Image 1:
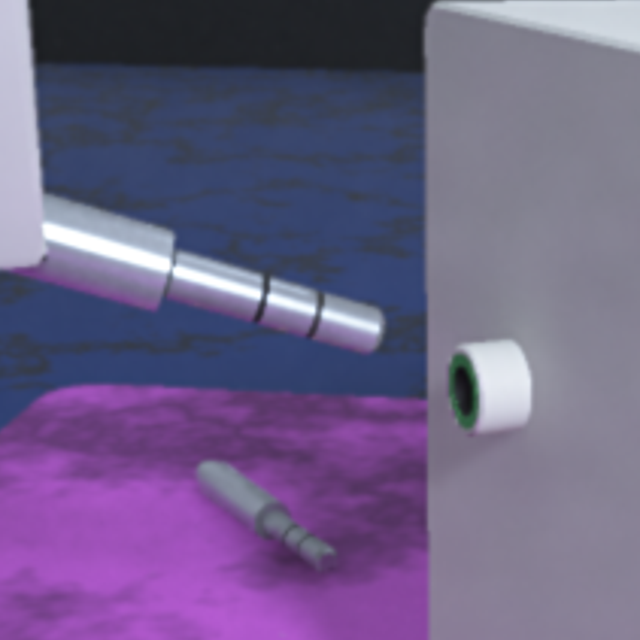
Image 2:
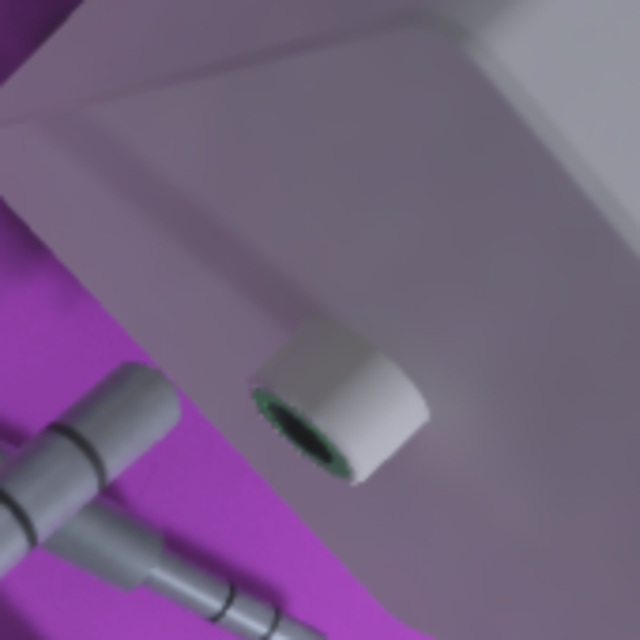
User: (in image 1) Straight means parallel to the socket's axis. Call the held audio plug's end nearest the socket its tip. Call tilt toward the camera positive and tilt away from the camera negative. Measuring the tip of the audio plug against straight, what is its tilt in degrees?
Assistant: +4°

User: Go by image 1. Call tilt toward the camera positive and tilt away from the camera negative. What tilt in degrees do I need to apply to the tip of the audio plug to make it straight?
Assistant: -4°

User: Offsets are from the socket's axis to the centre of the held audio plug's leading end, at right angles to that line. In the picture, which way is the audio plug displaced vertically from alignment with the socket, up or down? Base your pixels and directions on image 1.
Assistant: Up

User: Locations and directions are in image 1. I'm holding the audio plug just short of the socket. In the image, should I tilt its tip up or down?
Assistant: Up

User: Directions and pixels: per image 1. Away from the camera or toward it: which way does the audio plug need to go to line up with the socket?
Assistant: toward
